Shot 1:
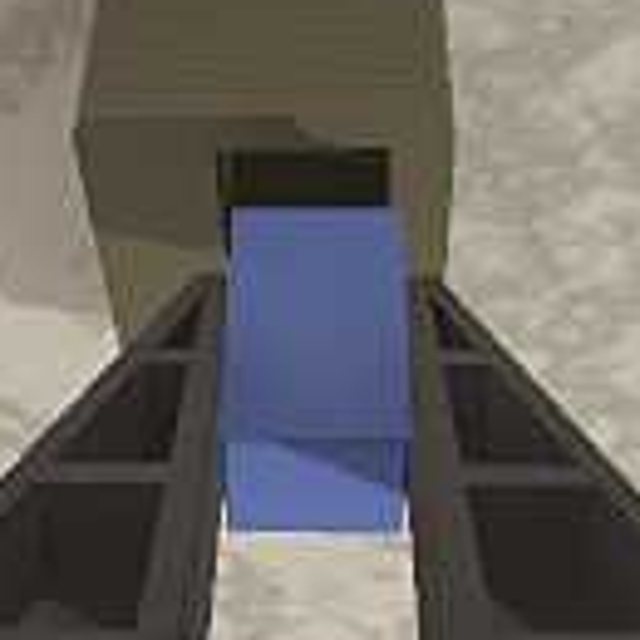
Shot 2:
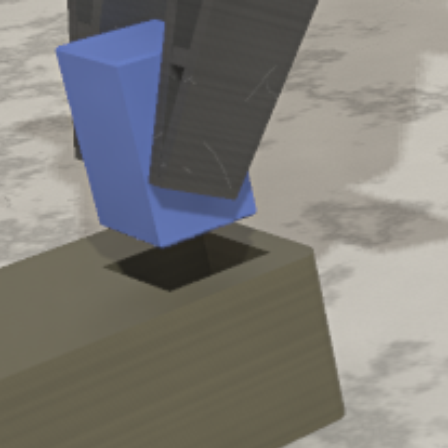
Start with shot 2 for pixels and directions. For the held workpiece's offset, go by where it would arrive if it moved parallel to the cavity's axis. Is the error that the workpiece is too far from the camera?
No

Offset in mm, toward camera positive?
1 mm

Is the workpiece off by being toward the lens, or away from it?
Toward the lens, 1 mm.
